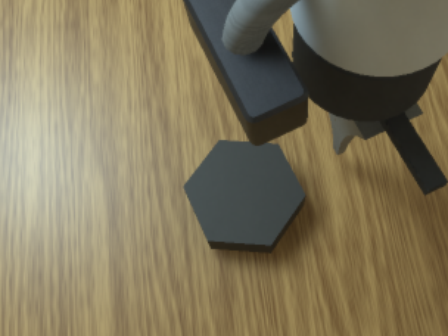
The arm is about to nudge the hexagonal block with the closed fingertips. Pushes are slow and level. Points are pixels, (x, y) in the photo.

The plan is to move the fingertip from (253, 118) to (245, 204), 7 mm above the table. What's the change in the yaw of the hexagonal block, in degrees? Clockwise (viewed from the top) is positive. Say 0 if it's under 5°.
0
